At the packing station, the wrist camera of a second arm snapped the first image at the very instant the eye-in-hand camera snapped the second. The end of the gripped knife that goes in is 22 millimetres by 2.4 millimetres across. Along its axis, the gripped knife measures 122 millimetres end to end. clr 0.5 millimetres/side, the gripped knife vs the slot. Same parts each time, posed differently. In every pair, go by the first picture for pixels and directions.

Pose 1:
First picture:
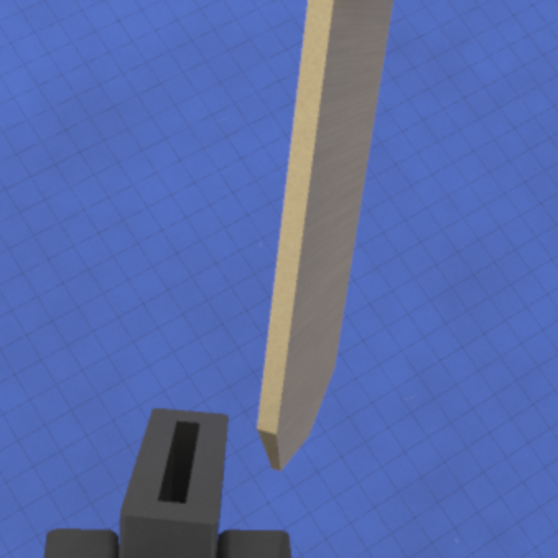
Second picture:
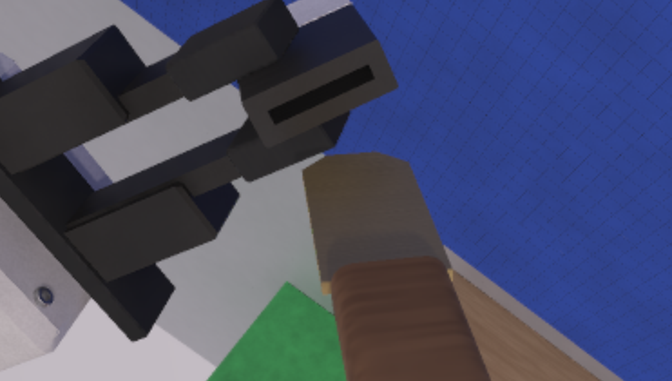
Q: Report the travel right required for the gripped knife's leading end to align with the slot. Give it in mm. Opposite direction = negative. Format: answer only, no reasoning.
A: -14
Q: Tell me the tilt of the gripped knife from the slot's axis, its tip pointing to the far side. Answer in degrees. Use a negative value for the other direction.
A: 3
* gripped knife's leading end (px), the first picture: (291, 451)
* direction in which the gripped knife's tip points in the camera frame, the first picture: [-0.06, 0.90, 0.44]

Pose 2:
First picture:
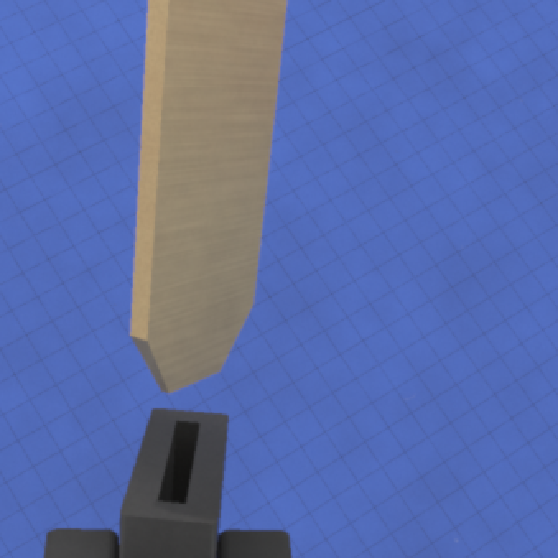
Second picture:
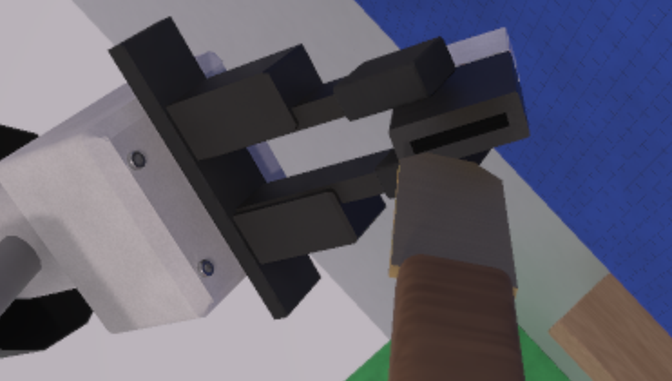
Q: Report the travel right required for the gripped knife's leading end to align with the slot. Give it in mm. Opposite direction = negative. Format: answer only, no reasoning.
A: -1
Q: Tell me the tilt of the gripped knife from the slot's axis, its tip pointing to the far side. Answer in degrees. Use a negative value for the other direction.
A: -1
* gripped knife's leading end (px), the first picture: (191, 381)
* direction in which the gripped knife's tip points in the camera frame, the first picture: [-0.07, 0.92, 0.38]

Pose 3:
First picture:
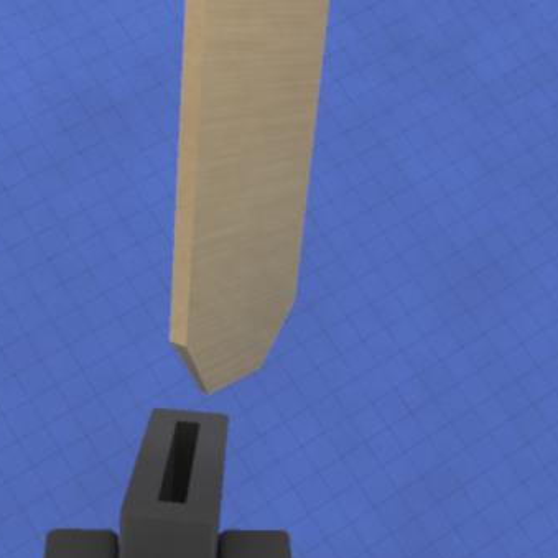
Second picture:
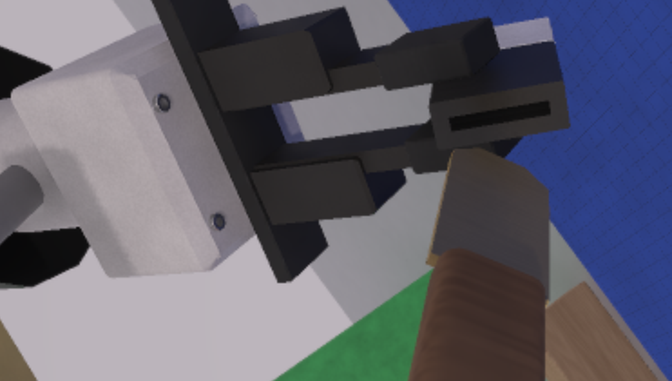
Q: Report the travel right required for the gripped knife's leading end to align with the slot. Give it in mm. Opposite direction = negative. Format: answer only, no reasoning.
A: -6
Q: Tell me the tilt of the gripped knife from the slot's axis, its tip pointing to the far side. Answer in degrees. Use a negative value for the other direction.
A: 3
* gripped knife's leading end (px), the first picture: (231, 379)
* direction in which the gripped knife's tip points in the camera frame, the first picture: [-0.05, 0.90, 0.44]

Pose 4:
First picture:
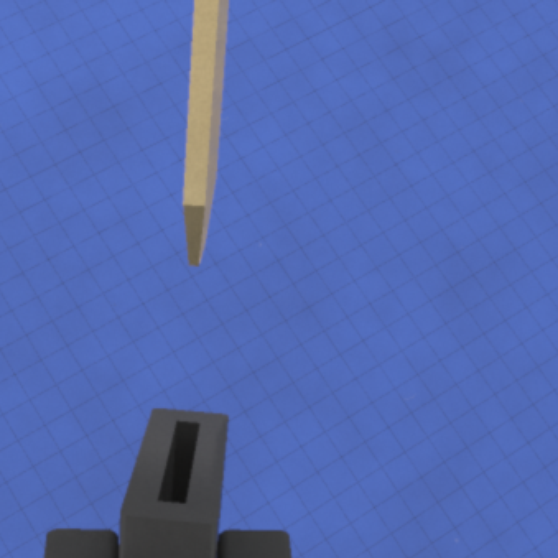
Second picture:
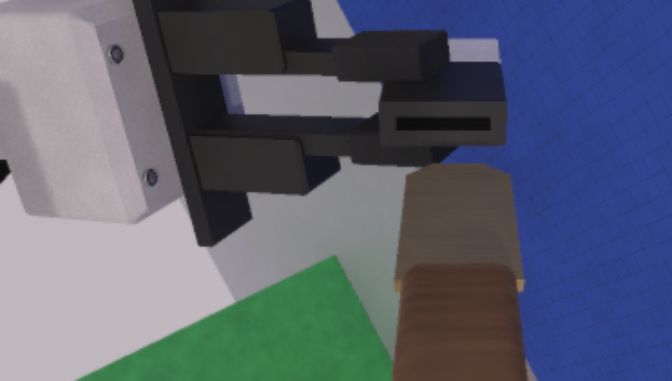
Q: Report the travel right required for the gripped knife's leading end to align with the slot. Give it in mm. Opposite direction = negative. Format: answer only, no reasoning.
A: 0
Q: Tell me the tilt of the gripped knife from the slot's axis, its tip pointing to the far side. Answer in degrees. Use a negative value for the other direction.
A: 0
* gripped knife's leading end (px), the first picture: (197, 255)
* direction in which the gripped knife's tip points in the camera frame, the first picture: [-0.05, 0.92, 0.39]
